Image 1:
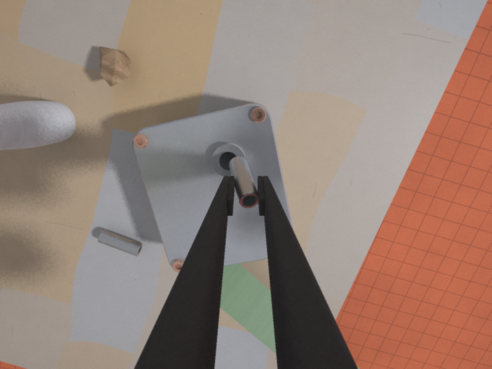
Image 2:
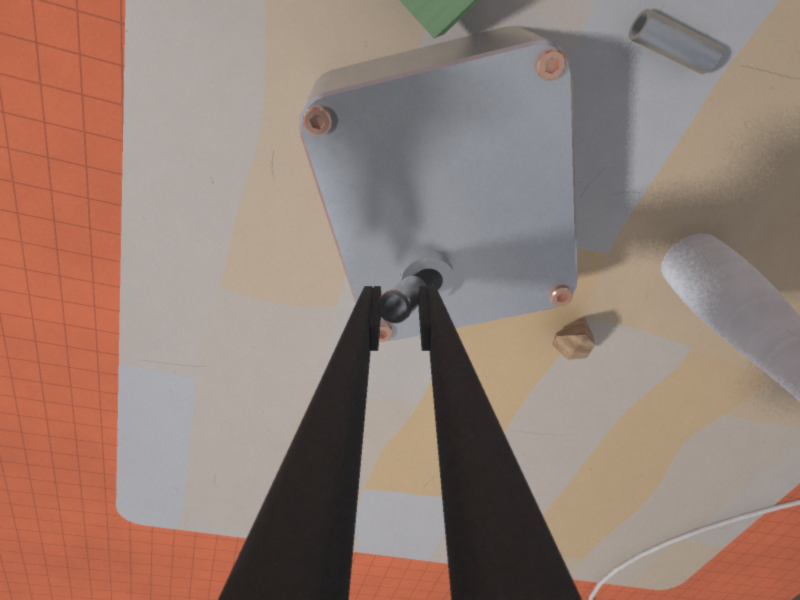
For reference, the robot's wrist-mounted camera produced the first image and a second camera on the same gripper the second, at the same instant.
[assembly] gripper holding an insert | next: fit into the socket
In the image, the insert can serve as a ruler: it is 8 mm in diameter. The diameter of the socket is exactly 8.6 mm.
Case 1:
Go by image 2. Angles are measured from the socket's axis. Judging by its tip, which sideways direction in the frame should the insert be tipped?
Left

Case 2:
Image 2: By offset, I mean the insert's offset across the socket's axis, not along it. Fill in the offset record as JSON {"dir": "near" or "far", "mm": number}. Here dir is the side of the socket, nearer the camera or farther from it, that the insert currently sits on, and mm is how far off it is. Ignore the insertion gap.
{"dir": "near", "mm": 1}

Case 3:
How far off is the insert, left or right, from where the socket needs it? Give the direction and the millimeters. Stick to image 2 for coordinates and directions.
5 mm left

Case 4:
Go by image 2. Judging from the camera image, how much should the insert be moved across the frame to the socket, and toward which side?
5 mm toward the right

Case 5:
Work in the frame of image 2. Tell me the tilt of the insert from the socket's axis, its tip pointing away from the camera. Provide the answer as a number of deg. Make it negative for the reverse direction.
26

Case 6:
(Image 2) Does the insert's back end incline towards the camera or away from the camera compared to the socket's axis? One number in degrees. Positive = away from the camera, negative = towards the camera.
-26
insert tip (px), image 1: (237, 163)
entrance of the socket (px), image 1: (228, 161)
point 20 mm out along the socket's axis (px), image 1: (223, 171)
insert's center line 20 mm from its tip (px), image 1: (247, 193)
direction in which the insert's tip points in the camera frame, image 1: [-0.20, -0.62, 0.76]
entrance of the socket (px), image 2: (427, 281)
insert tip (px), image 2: (412, 290)
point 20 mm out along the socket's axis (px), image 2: (435, 323)
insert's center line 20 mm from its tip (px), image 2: (398, 303)
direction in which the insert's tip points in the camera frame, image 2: [0.20, -0.18, 0.96]
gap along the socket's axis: 5 mm
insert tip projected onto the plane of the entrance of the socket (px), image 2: (411, 281)
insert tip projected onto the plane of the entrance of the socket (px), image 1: (238, 161)

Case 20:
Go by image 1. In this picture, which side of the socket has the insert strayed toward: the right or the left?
It has strayed toward the right.
